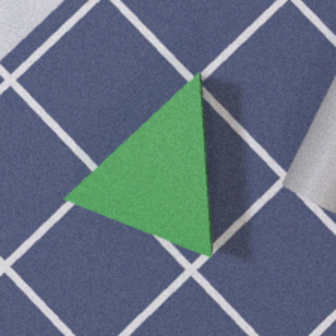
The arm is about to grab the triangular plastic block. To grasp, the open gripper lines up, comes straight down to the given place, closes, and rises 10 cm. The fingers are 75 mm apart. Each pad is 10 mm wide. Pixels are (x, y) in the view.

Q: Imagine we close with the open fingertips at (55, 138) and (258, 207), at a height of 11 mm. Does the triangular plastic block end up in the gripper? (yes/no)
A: yes
